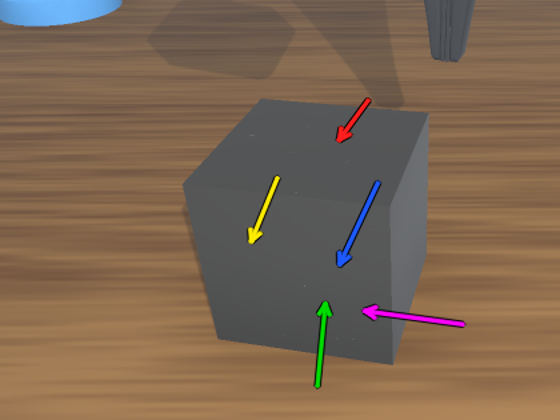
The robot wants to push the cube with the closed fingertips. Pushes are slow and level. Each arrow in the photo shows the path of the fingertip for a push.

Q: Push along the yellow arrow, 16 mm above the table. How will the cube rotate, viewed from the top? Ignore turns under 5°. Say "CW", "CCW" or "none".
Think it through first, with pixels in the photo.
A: The push goes from [277, 177] to [251, 241].
In the photo, it goes mostly down.
The center of mass is at [323, 225]. Projected to the push's height, it's at [327, 260].
The push's line passes left of the center of mass.
Pushing down, left of the center of mass, turns it counterclockwise.
Answer: CCW
